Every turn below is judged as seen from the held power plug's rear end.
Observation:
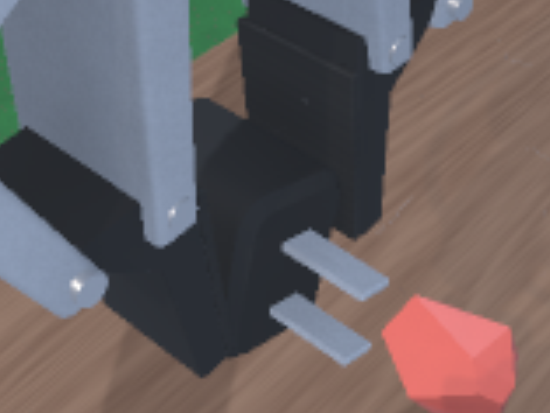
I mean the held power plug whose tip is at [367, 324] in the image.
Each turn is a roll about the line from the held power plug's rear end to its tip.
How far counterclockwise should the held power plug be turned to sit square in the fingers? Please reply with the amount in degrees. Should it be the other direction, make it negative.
-19
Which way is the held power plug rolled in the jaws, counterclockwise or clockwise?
Counterclockwise
